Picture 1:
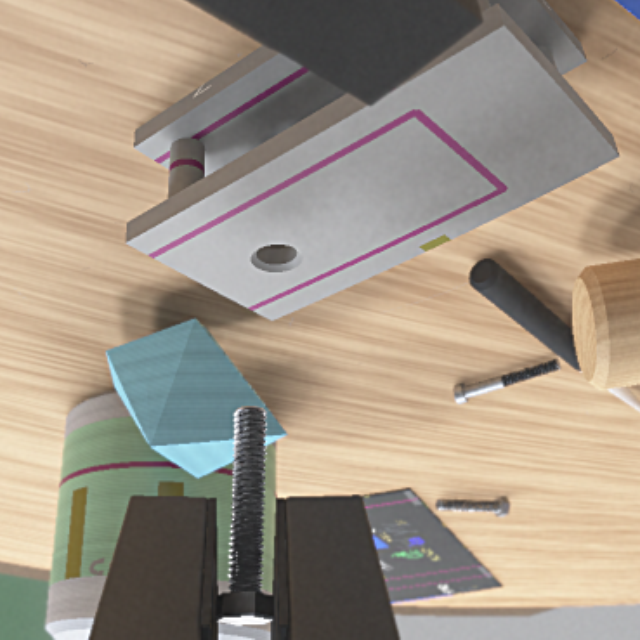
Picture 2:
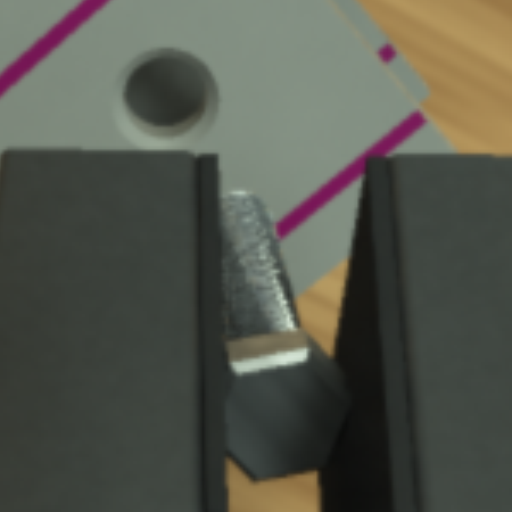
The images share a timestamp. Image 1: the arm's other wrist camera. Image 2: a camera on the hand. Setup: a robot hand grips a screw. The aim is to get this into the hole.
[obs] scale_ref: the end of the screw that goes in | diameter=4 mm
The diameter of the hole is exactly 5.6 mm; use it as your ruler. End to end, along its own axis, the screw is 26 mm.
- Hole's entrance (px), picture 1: x=276, y=258
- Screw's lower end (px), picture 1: x=250, y=411
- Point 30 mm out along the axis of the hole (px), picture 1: x=281, y=470
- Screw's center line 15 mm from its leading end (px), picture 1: x=247, y=528
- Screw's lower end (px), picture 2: x=238, y=222
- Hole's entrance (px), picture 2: x=165, y=101
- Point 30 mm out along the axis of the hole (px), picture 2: x=178, y=267
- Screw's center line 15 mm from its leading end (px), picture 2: x=260, y=325
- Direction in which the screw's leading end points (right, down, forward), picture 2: [-0.02, -0.47, 0.88]
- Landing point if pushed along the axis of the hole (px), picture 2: x=220, y=105
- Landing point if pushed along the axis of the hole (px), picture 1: x=250, y=258
